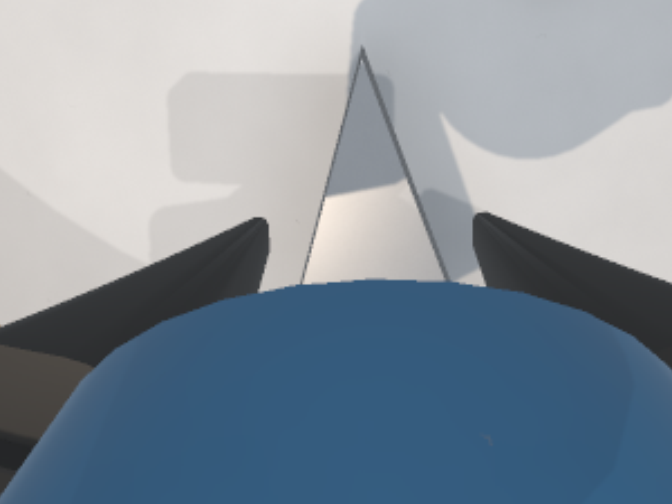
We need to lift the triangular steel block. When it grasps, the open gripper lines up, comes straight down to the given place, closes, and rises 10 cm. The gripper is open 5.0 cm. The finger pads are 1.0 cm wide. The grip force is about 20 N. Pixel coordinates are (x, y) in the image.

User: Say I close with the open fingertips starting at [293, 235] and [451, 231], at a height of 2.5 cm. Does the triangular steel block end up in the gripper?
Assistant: Yes.
